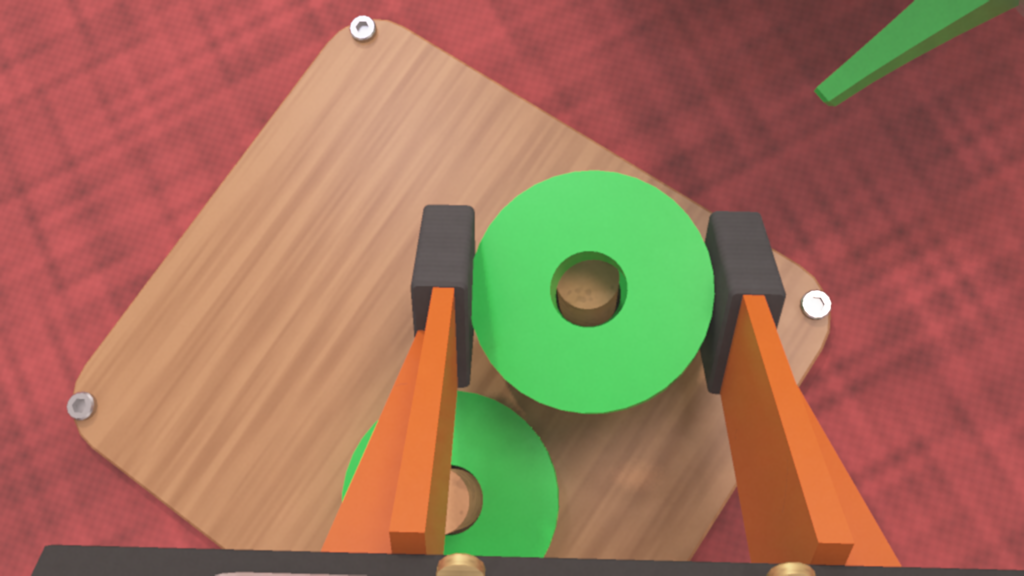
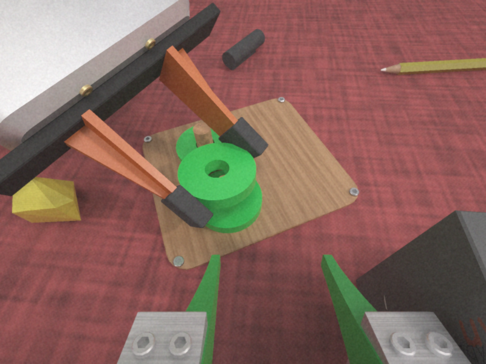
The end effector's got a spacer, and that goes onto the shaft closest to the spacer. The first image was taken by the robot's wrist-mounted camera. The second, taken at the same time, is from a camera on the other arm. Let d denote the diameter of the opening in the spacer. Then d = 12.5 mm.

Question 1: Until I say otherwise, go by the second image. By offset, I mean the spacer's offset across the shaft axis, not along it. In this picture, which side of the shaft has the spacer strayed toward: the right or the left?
It has strayed toward the left.
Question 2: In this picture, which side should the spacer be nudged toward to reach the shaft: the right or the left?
It should be nudged toward the right.
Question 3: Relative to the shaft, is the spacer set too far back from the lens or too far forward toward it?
Too far back from the lens, 2.1 mm.
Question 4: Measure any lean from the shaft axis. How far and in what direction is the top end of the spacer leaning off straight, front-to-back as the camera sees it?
5.5° away from the camera
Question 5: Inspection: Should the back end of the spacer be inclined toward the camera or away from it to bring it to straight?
The back end should be inclined 5.5° toward the camera.
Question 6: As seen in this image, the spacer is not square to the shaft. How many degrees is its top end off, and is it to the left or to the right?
1.7 degrees, to the right
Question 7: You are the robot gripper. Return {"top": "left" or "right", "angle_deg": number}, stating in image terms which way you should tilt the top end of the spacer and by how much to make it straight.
{"top": "left", "angle_deg": 1.7}
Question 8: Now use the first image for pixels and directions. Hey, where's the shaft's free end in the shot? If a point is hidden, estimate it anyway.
[587, 277]
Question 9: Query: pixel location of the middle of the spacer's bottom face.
[592, 296]
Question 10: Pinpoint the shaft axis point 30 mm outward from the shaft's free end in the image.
[586, 229]
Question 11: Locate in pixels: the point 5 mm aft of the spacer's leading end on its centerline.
[589, 291]
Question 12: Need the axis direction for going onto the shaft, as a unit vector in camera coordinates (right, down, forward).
[0.08, 0.21, 0.97]
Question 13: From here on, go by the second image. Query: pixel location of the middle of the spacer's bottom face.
[218, 178]
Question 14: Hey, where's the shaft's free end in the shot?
[225, 183]
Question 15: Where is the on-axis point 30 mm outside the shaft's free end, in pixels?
[219, 143]
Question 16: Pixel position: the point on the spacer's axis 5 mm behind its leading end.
[217, 171]
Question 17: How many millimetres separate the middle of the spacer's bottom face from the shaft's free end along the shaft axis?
2.6 mm
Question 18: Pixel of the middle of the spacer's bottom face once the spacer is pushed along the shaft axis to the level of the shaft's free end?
[219, 181]
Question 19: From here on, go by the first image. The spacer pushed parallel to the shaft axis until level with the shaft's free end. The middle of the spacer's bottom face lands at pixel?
[592, 299]
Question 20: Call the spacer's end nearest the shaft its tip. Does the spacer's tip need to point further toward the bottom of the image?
Yes
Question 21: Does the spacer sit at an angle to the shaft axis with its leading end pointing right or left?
right
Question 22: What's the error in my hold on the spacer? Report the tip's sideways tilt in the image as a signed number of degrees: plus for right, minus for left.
5.1°
